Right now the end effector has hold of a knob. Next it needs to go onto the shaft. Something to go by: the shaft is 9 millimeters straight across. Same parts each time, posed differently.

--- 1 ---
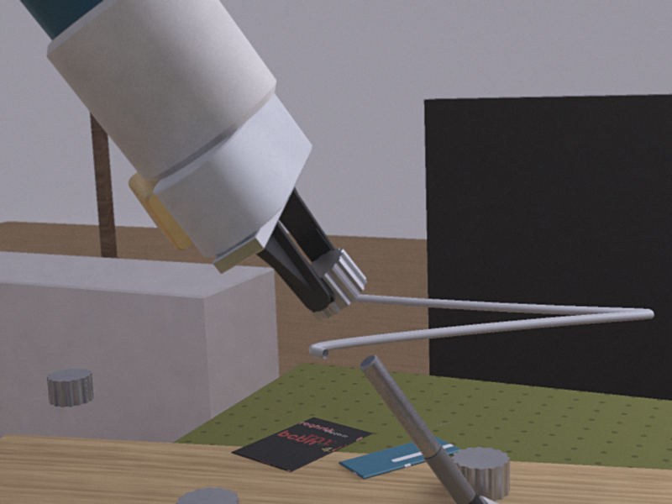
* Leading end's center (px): (340, 298)
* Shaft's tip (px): (367, 360)
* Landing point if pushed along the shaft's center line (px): (374, 345)

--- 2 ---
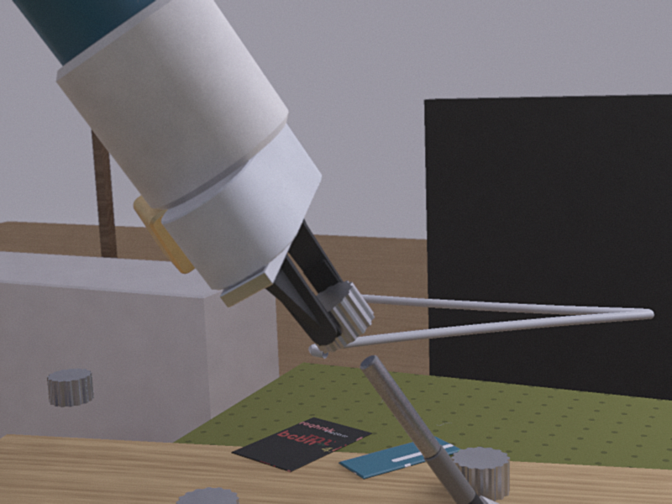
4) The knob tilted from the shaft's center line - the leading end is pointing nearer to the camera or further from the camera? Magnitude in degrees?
0°
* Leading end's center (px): (346, 331)
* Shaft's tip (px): (367, 360)
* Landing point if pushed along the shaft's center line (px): (367, 360)

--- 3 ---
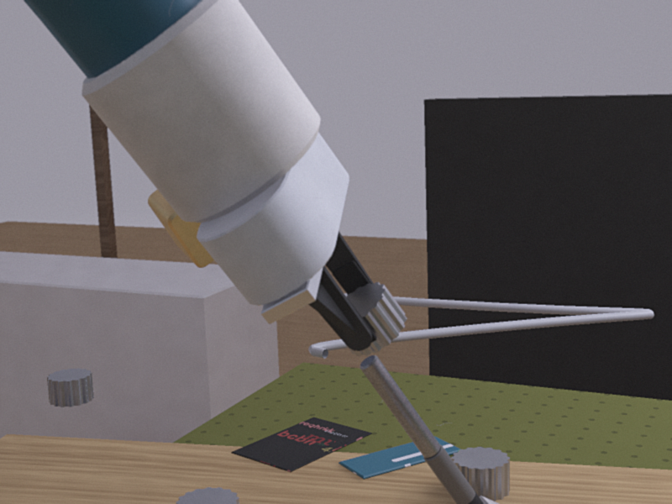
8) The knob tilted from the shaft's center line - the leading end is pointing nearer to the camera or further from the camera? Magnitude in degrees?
Further, 5°
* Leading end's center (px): (378, 333)
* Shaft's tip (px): (367, 360)
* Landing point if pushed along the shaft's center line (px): (390, 349)

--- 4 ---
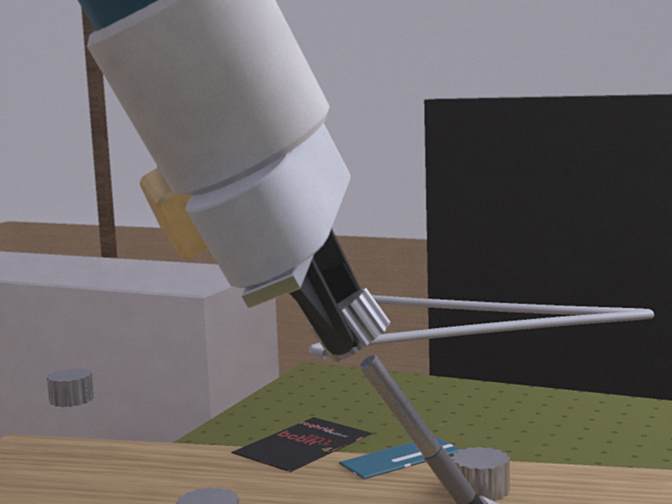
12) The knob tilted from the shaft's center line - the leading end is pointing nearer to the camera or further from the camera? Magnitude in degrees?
Nearer, 12°
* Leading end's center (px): (361, 342)
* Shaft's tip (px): (367, 360)
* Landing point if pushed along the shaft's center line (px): (385, 375)

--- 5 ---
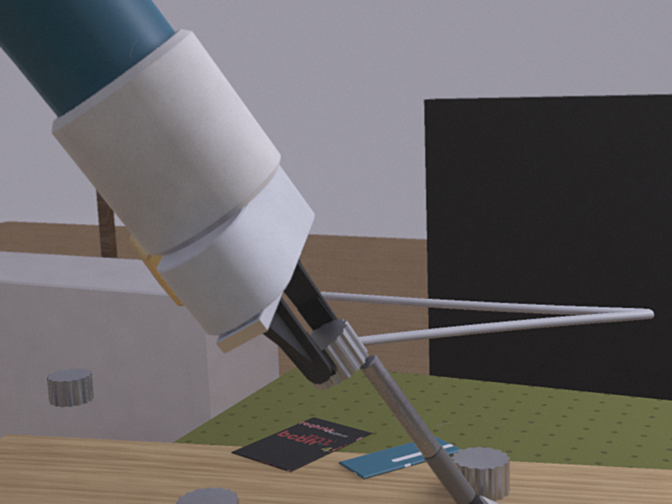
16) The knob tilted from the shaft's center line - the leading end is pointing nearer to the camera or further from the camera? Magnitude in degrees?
Nearer, 1°
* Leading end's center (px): (341, 369)
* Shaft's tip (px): (367, 360)
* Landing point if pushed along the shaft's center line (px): (344, 373)

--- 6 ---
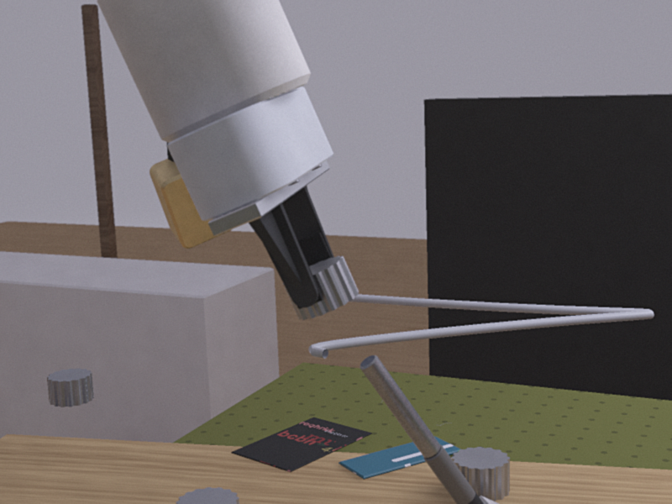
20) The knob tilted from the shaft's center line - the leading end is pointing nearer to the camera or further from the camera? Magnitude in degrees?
Nearer, 8°
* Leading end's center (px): (329, 305)
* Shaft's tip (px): (367, 360)
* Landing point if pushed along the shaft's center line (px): (366, 358)

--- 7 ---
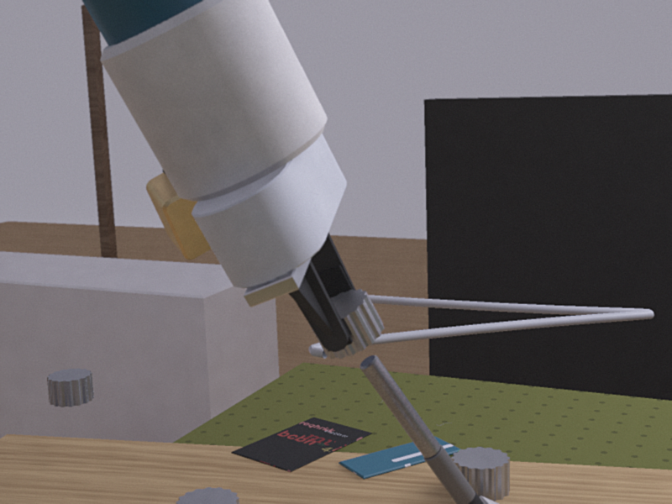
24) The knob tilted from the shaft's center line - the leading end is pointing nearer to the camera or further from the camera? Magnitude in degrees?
Further, 3°
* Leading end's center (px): (354, 339)
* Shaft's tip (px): (367, 360)
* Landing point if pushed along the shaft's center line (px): (368, 358)
